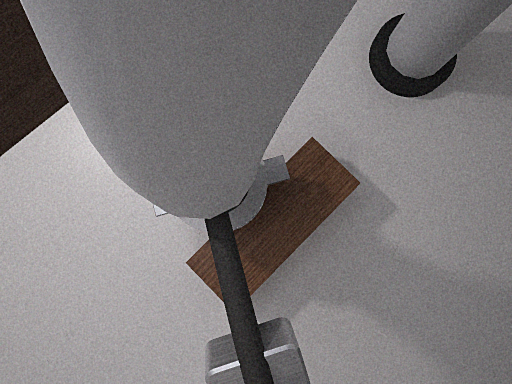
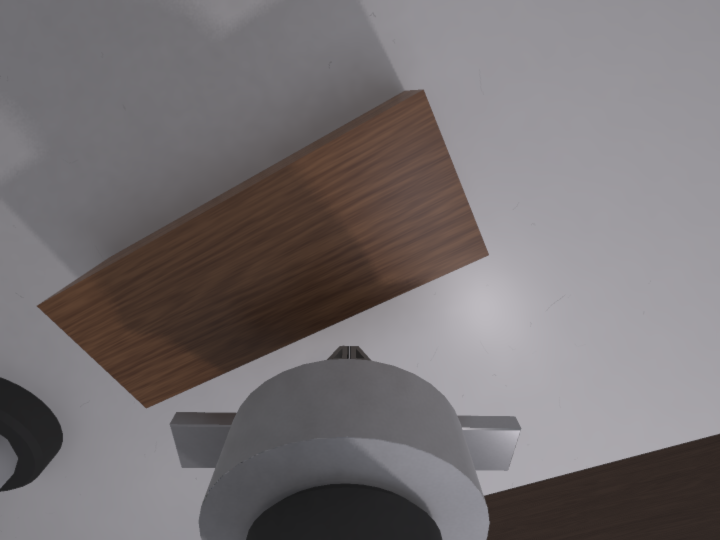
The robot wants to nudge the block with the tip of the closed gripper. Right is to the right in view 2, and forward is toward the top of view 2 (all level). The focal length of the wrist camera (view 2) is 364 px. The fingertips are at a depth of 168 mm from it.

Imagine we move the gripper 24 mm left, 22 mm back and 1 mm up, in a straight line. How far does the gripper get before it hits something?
All the way

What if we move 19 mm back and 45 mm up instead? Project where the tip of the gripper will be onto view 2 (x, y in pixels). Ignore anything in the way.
(348, 474)

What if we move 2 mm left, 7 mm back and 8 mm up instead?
(344, 379)

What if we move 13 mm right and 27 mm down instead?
(374, 321)

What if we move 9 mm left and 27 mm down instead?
(332, 321)

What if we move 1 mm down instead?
(349, 352)
